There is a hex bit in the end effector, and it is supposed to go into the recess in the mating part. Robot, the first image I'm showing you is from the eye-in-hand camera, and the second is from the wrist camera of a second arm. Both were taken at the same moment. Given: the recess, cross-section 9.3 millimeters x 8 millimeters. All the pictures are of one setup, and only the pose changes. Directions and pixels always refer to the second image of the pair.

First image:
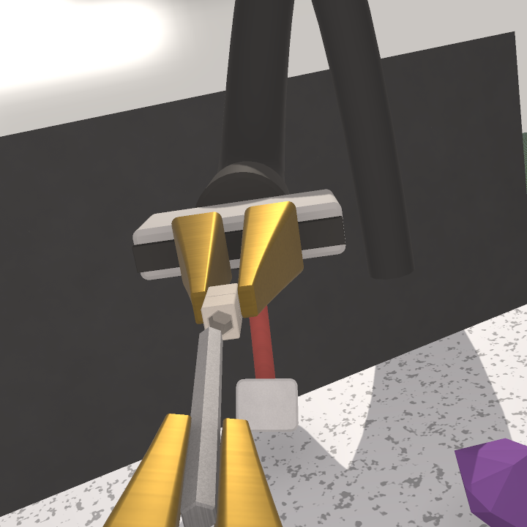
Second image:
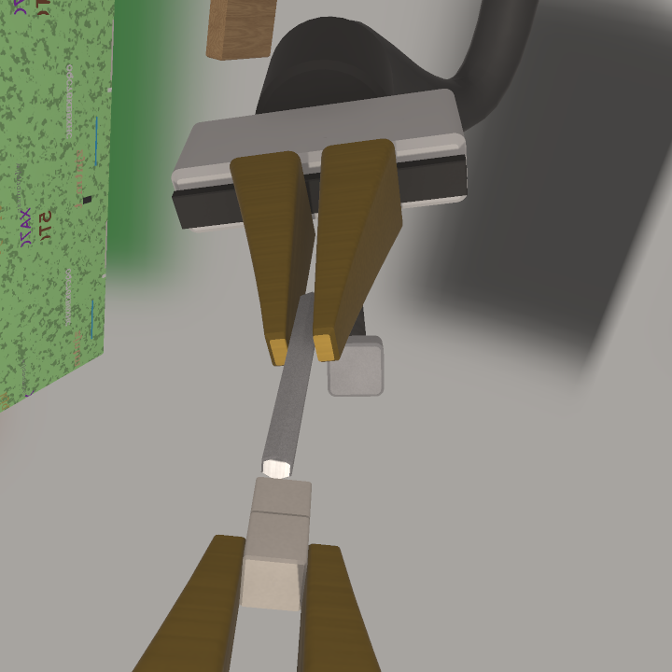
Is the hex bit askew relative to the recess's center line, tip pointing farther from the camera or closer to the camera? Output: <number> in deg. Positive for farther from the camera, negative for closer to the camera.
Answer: 5.4

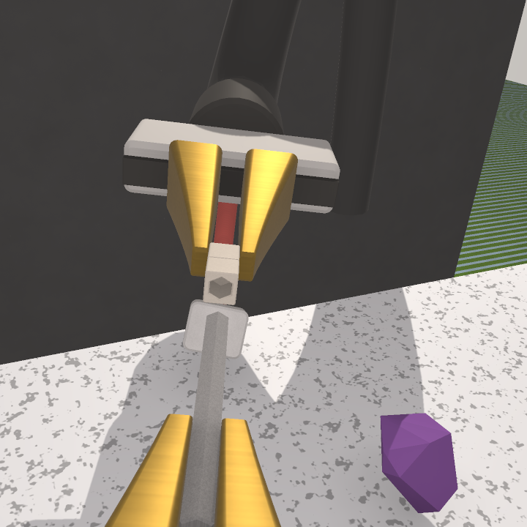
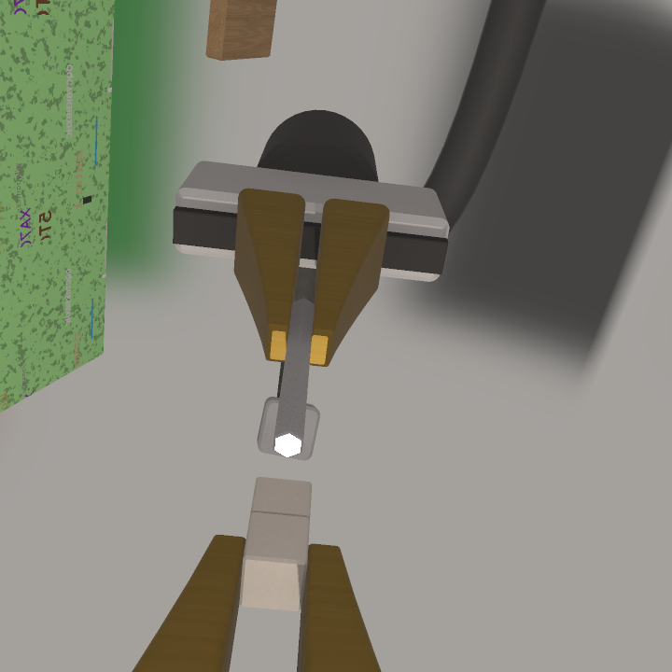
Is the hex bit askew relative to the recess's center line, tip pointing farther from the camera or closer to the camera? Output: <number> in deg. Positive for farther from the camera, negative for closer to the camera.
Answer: 0.0

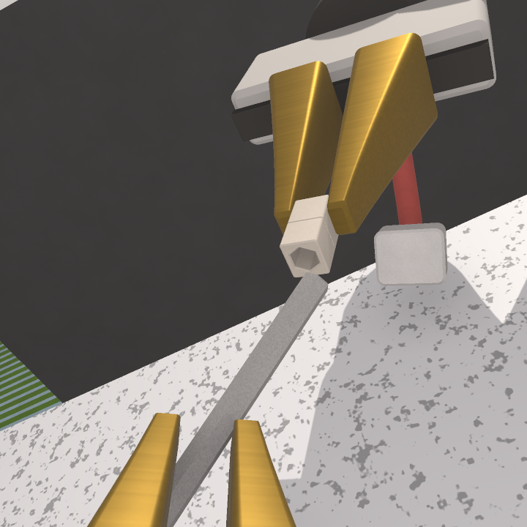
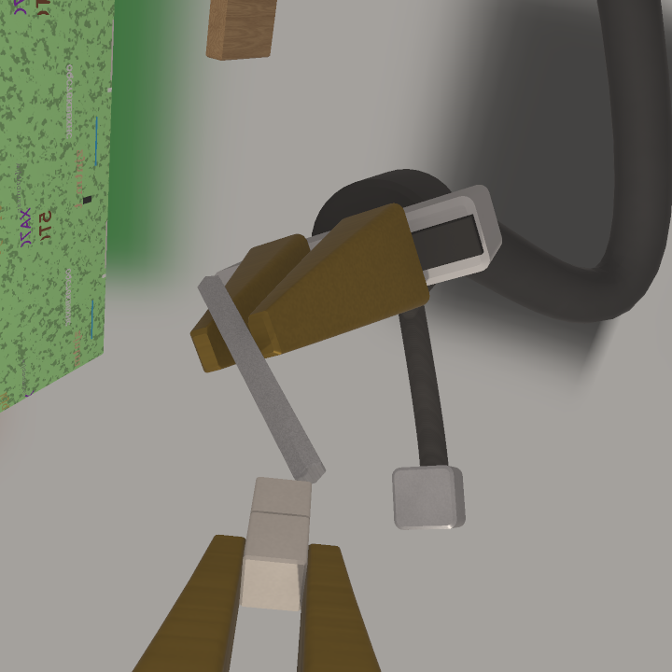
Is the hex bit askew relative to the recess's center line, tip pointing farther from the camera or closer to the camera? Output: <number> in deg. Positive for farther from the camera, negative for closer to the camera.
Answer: 12.2

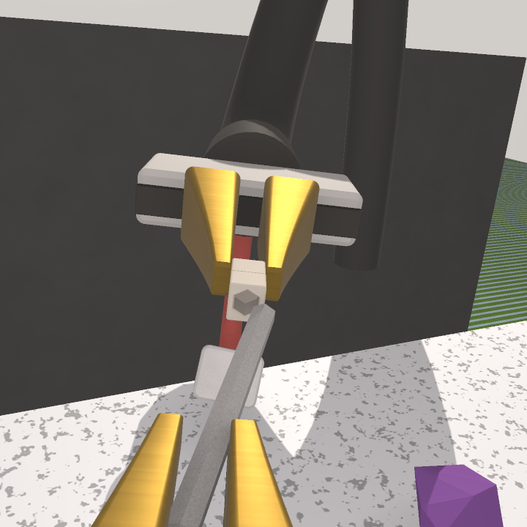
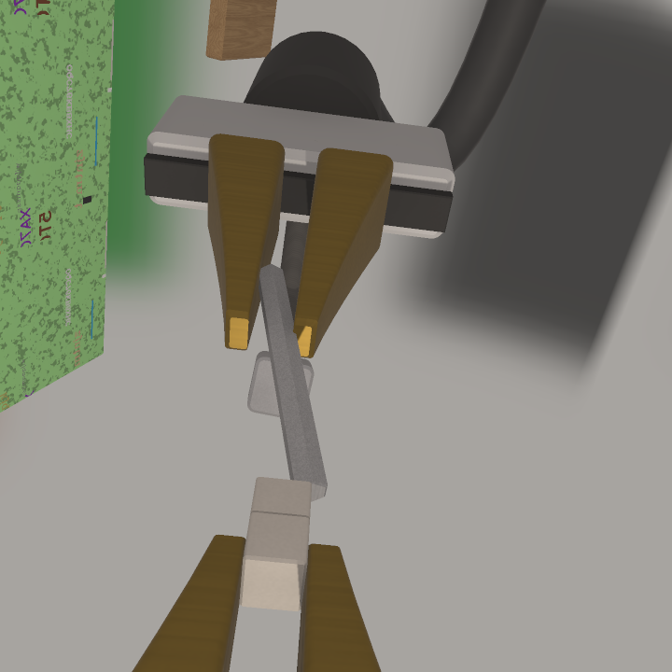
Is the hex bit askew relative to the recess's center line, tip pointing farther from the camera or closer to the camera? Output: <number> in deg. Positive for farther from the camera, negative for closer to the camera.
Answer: 15.1

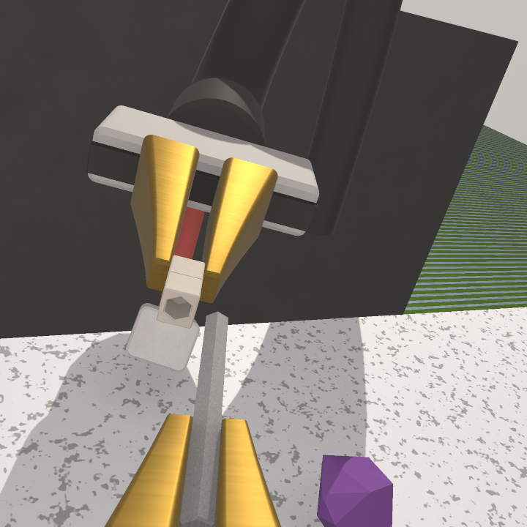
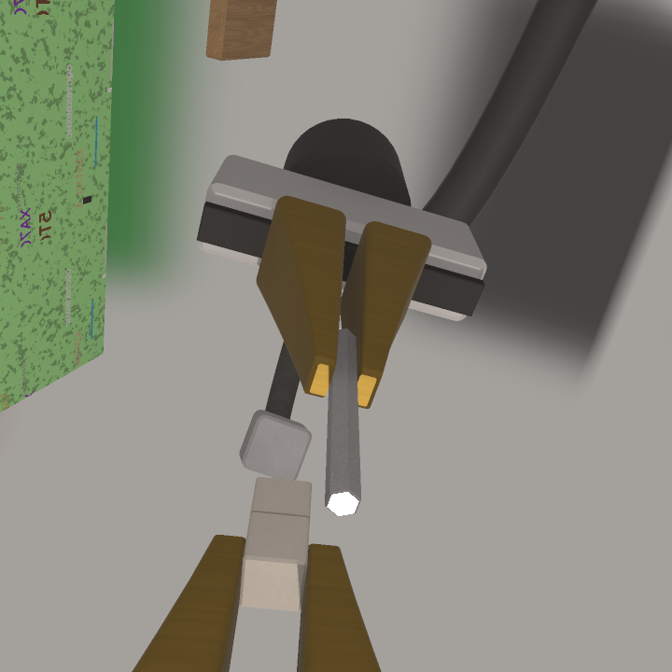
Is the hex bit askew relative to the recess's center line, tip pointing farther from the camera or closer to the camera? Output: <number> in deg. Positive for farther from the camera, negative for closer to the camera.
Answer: 0.0
